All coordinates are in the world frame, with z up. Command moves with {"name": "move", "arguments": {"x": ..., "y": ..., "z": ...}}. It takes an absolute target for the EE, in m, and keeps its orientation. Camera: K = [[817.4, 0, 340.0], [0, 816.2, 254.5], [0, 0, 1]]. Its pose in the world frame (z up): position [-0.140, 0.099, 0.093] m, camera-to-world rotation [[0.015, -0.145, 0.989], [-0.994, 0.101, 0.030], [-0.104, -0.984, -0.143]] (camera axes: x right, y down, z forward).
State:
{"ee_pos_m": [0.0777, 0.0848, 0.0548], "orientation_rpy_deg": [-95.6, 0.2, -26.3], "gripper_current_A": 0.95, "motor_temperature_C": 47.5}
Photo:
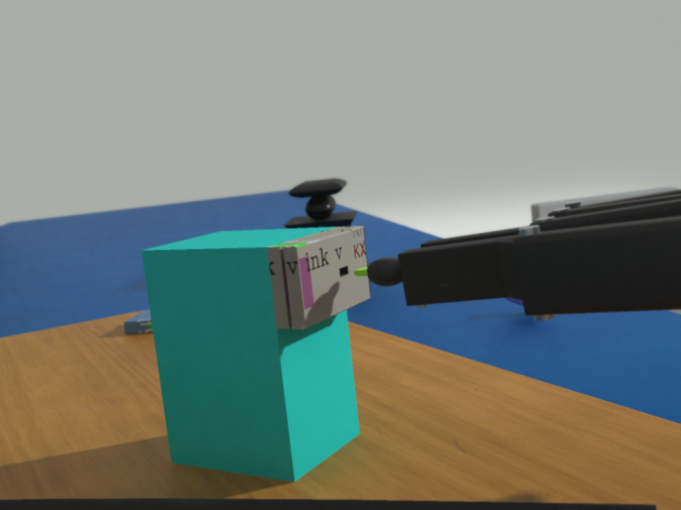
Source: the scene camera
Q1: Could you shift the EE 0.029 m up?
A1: {"name": "move", "arguments": {"x": 0.0777, "y": 0.0848, "z": 0.0838}}
